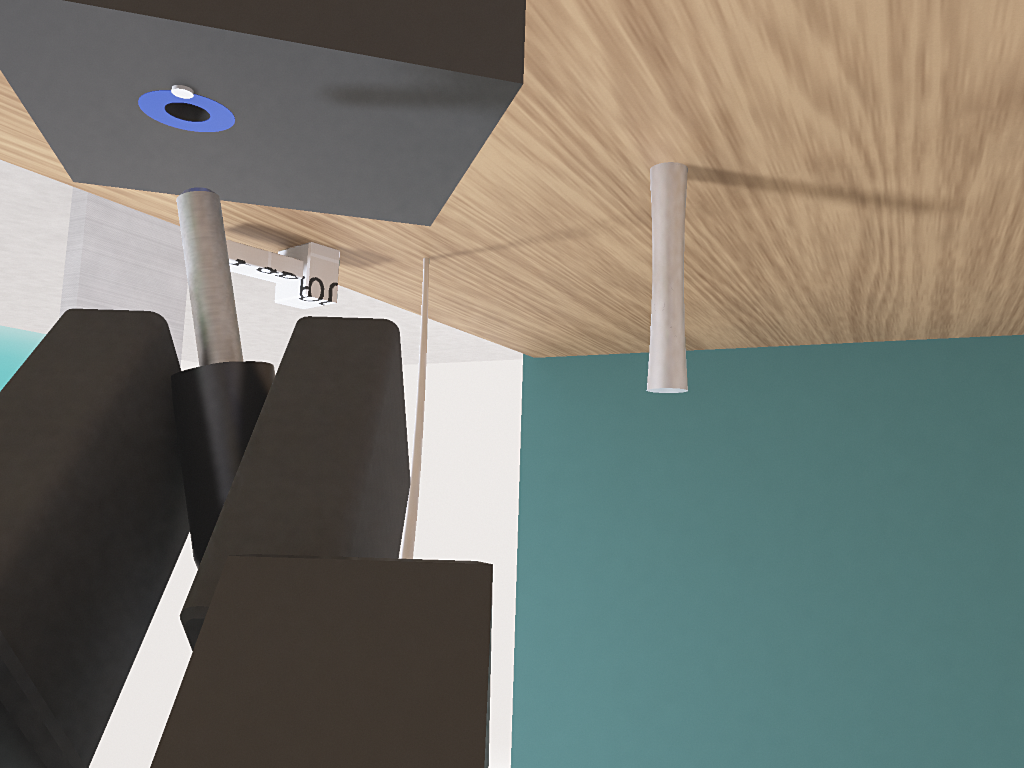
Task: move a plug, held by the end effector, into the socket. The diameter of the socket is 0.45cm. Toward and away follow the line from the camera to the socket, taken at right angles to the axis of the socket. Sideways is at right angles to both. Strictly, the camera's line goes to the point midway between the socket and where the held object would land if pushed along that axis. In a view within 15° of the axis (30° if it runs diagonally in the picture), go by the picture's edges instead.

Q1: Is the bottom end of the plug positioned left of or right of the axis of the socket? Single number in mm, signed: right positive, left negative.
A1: 1.6

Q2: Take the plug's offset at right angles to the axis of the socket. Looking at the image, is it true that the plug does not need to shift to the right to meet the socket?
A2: Yes

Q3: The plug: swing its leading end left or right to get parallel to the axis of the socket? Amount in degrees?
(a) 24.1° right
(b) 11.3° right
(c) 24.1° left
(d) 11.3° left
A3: b

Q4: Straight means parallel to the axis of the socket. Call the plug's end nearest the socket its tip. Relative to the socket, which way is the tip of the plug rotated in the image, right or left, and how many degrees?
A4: Left, 11.3 degrees

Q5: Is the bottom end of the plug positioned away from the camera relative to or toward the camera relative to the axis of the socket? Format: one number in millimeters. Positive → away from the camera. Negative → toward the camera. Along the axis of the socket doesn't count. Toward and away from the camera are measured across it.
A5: -5.3

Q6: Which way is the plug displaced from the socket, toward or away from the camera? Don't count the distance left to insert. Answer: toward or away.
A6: toward

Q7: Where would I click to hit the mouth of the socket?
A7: (187, 112)

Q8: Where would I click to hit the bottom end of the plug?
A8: (197, 193)

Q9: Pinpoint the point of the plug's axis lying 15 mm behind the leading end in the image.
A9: (218, 342)

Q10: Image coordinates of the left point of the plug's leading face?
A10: (182, 193)

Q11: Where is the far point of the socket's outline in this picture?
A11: (187, 120)

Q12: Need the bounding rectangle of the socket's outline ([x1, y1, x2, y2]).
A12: [164, 101, 210, 121]

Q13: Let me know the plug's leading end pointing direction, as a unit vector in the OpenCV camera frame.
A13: [-0.18, -0.98, 0.12]

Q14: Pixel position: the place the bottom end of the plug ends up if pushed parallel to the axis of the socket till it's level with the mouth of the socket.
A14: (205, 93)

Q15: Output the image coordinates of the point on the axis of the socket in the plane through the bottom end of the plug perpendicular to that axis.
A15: (179, 207)
